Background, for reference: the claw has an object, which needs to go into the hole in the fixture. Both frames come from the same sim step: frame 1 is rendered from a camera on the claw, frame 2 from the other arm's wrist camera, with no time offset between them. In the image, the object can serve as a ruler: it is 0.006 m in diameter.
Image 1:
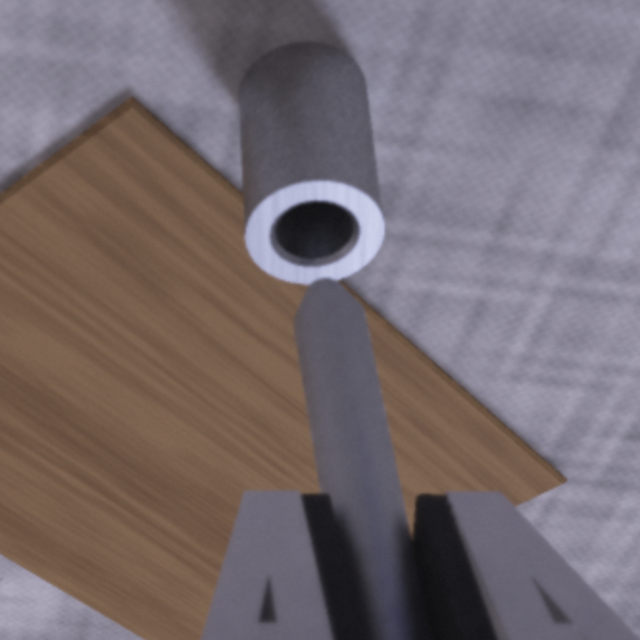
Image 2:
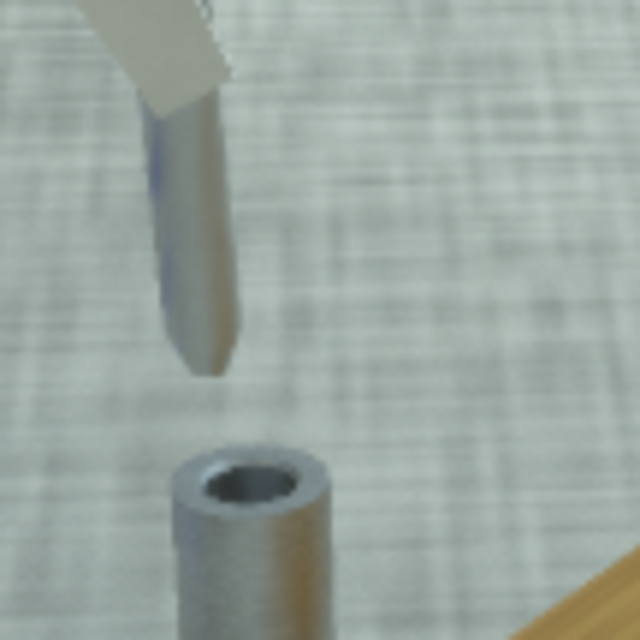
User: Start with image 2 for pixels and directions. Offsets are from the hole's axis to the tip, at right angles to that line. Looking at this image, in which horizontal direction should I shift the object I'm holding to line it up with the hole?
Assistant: To the right.
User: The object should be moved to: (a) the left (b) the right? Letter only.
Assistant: b
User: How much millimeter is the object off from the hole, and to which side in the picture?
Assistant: 2.7 mm to the left
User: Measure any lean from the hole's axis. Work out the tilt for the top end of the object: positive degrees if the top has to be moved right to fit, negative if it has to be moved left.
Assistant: +3°
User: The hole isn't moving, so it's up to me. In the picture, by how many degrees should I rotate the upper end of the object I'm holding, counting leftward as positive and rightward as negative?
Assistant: -3°
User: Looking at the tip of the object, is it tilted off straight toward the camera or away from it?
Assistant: Toward
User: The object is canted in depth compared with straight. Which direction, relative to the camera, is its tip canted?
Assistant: Toward the camera
